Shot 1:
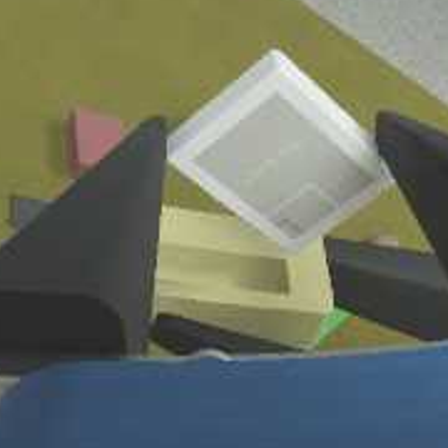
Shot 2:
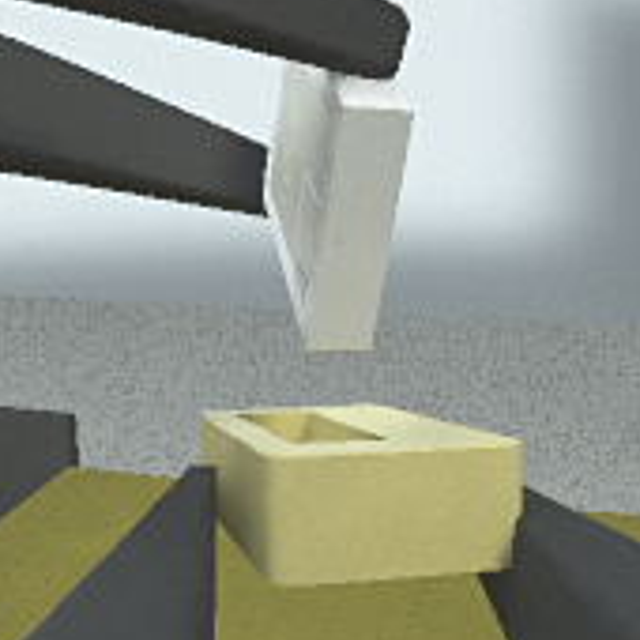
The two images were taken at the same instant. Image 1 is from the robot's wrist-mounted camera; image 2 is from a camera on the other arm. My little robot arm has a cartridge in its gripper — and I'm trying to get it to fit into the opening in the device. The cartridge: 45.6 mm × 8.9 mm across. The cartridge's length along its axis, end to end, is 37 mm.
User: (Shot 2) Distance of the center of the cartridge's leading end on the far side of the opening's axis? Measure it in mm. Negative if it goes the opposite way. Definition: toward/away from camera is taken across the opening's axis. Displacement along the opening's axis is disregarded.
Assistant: -2.2
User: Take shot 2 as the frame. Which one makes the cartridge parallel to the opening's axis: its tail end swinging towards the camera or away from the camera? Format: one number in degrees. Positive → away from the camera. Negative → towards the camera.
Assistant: +32
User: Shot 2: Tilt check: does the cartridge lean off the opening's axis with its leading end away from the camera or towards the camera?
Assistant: away
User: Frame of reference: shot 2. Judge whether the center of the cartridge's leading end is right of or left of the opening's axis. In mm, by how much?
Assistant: right, 1.8 mm
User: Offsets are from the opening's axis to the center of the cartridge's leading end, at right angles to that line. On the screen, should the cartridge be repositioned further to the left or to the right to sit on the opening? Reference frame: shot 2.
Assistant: It should be repositioned further to the left.
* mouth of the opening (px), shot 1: (199, 265)
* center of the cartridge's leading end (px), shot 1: (229, 202)
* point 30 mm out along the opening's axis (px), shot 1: (226, 184)
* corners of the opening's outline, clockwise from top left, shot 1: (109, 233), (286, 259), (290, 294), (104, 269)
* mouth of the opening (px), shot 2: (301, 425)
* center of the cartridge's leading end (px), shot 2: (310, 271)
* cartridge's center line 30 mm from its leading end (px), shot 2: (337, 84)
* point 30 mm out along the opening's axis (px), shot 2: (297, 229)
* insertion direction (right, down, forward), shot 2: [0.02, 1.00, -0.02]
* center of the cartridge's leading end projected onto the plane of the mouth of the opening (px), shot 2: (313, 426)
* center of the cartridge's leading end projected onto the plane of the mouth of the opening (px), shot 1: (208, 263)
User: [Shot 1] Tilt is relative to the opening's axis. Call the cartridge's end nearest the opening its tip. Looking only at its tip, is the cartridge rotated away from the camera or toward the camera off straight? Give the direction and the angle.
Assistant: Toward the camera, 11°
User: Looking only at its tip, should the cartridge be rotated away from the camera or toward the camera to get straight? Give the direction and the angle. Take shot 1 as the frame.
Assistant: Away from the camera, 11°
